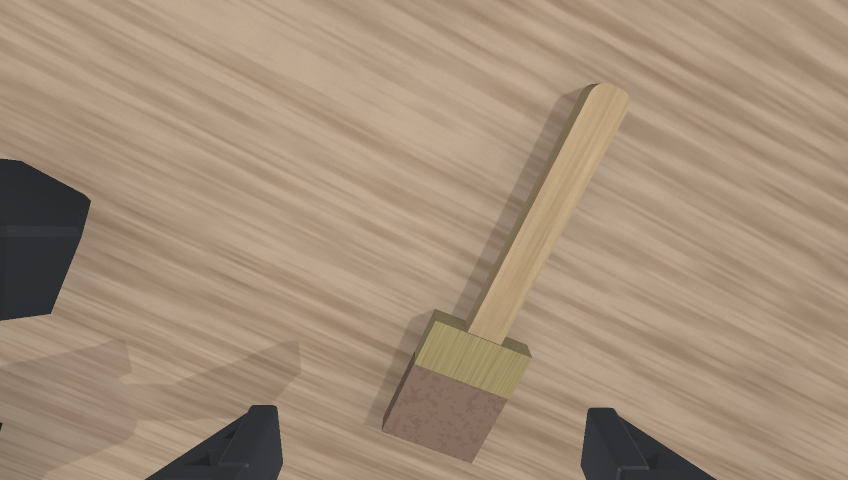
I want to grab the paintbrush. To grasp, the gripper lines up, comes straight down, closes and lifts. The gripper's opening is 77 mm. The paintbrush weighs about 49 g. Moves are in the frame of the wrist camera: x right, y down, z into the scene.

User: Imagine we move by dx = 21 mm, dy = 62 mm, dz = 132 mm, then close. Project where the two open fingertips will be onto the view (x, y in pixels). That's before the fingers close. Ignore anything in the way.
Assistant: (396, 446) and (538, 447)

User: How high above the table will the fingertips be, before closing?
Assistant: 8 mm

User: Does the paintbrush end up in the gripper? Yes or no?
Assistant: No
